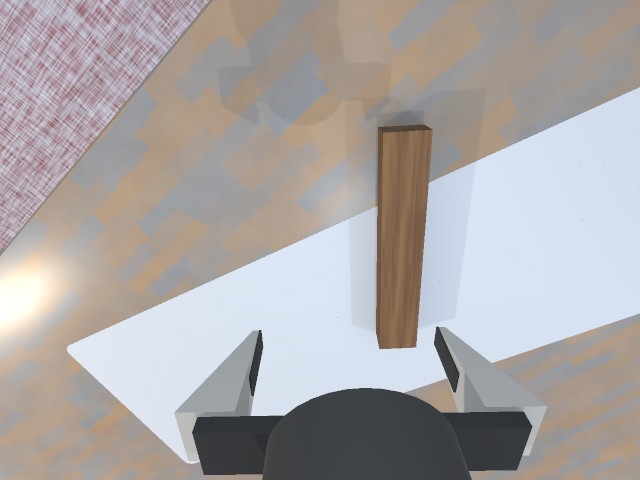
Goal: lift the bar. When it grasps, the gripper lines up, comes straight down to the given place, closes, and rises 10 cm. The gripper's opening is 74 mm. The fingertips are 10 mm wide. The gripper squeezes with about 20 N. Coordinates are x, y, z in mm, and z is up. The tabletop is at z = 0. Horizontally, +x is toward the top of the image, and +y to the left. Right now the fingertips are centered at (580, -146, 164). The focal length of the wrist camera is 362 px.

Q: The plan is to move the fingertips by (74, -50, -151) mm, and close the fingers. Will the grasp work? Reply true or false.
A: false

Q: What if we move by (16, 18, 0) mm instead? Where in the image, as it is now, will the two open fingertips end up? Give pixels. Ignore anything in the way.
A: (216, 307) and (396, 303)

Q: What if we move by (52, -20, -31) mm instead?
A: (308, 199) and (476, 195)
